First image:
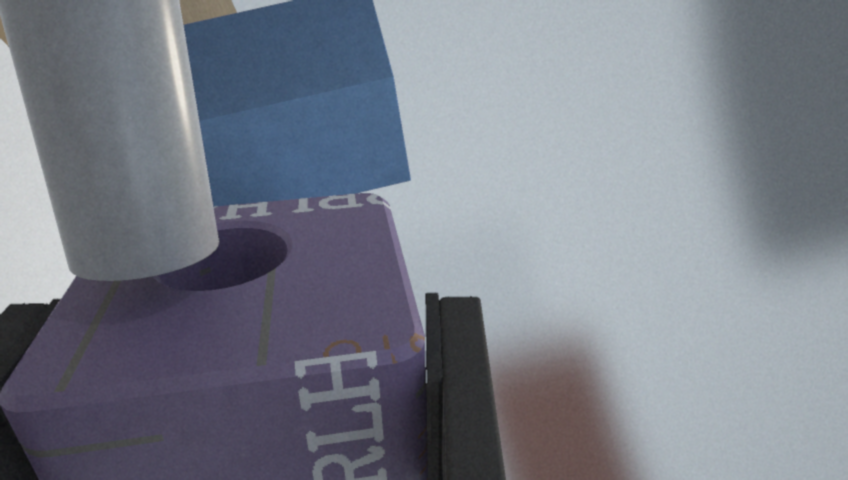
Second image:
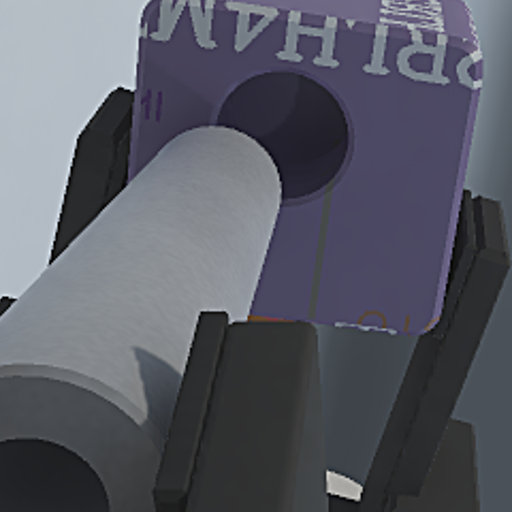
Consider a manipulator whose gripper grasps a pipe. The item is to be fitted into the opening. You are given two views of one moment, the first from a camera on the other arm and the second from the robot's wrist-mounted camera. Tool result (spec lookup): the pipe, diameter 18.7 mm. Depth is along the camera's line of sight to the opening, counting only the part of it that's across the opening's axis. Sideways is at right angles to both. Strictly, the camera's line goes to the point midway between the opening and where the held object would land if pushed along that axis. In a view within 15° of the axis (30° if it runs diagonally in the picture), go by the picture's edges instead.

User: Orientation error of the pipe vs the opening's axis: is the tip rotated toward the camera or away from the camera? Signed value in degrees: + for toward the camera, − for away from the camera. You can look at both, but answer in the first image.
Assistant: 7

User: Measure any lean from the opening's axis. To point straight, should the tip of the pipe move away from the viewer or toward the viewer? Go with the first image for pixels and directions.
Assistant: away

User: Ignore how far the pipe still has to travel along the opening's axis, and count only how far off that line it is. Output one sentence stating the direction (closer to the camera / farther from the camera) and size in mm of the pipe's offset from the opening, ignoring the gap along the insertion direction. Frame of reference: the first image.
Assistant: The pipe is 5 mm closer to the camera.

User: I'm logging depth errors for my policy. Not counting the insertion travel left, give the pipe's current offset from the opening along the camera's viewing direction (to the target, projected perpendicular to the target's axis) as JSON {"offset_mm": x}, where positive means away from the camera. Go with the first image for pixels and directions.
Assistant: {"offset_mm": -5}

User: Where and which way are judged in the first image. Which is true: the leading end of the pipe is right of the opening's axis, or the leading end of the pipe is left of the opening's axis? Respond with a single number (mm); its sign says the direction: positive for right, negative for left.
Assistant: -10

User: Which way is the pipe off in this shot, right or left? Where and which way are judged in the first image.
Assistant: It's off to the left.
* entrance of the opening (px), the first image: (223, 252)
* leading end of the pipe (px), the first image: (146, 251)
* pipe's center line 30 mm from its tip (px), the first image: (96, 15)
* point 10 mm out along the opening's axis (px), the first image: (209, 193)
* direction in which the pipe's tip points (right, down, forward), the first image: [0.03, 0.93, 0.36]
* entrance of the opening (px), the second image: (281, 138)
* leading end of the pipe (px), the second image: (214, 191)
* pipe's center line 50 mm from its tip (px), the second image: (161, 284)
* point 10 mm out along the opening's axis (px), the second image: (274, 158)
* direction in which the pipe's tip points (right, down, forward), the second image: [-0.08, -0.21, 0.98]
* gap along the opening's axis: 6 mm
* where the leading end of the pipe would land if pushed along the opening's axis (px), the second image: (220, 179)
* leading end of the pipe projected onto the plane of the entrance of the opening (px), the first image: (156, 285)

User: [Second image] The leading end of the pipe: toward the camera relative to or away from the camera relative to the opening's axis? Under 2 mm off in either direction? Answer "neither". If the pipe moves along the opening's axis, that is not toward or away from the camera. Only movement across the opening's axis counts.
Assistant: away

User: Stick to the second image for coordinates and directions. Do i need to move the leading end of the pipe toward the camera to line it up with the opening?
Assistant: yes
